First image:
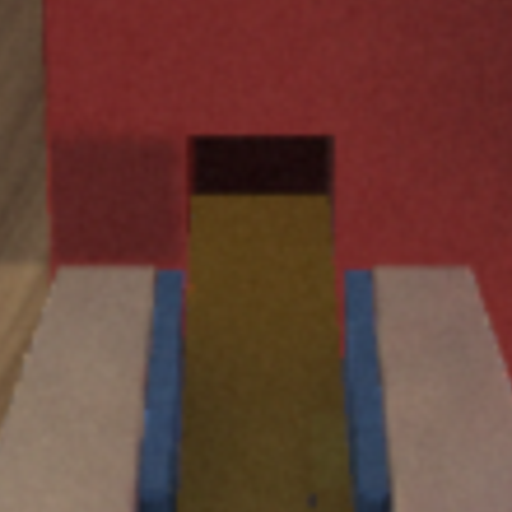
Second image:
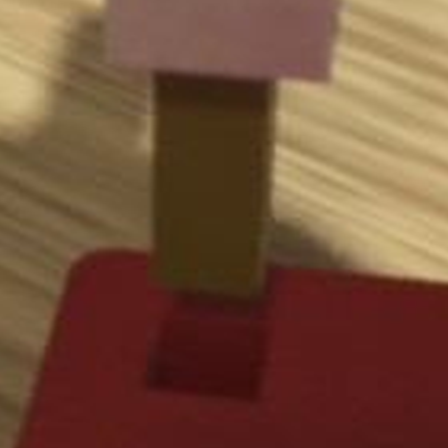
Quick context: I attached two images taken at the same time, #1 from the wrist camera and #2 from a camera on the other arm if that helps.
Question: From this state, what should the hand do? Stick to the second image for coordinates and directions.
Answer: It's lined up and straight, so guide it straight in.
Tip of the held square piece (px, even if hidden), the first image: (260, 257)
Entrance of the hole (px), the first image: (260, 205)
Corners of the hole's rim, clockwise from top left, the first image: (186, 135), (335, 135), (333, 274), (187, 274)
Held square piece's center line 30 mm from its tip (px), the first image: (263, 474)
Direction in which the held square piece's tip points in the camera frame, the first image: [-0.01, -0.41, 0.91]
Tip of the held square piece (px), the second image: (211, 263)
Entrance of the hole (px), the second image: (207, 357)
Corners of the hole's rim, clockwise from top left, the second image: (158, 315), (271, 327), (258, 401), (140, 388)
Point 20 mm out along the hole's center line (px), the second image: (214, 141)
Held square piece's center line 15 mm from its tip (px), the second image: (217, 92)
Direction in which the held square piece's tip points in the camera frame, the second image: [0.01, 0.77, 0.64]
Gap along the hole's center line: 9.1 mm
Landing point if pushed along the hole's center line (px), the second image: (207, 357)
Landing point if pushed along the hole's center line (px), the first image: (260, 204)

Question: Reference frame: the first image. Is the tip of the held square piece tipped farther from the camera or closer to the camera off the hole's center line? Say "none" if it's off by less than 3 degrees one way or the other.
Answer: none

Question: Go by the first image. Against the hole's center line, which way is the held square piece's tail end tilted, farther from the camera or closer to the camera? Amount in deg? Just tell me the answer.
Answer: 0.0 degrees
